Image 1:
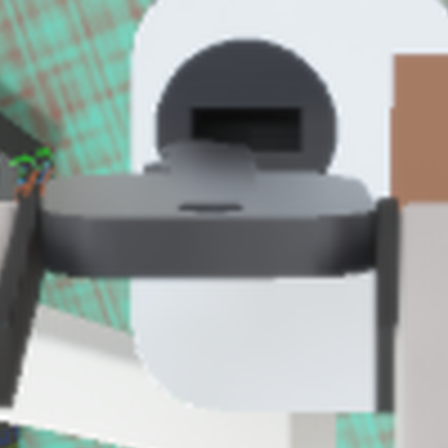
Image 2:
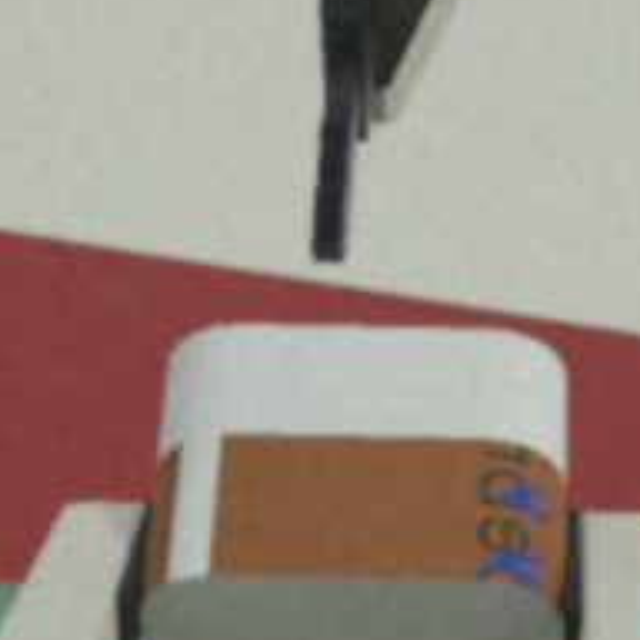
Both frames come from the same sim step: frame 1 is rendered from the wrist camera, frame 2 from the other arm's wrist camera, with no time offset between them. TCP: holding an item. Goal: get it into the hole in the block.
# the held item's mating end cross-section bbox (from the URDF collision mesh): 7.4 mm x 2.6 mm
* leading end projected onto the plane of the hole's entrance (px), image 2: (318, 364)
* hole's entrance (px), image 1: (246, 129)
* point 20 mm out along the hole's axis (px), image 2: (323, 201)
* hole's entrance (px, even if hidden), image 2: (309, 388)
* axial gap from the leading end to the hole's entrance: 11.4 mm
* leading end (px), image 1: (193, 160)

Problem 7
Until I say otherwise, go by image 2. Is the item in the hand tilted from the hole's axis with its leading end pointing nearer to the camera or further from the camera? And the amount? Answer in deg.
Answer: nearer, 4°

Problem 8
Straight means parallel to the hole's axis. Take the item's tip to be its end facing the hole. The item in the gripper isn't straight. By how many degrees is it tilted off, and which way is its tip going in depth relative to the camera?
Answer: 4°, tip toward the camera

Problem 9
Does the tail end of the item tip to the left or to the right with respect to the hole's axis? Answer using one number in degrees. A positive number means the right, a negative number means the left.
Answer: 1
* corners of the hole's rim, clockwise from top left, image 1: (190, 107), (301, 107), (301, 152), (190, 152)
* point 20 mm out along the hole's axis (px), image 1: (238, 161)

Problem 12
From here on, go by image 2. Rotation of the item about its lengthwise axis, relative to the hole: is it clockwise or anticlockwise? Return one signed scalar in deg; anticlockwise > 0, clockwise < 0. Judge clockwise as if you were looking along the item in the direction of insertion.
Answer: 0
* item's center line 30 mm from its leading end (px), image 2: (350, 12)
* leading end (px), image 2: (326, 254)
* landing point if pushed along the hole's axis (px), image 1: (200, 142)

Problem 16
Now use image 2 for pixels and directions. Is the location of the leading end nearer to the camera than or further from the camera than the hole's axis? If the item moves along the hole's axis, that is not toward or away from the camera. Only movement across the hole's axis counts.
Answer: nearer

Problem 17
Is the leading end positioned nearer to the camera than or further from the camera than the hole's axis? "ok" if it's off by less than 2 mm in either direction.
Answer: nearer
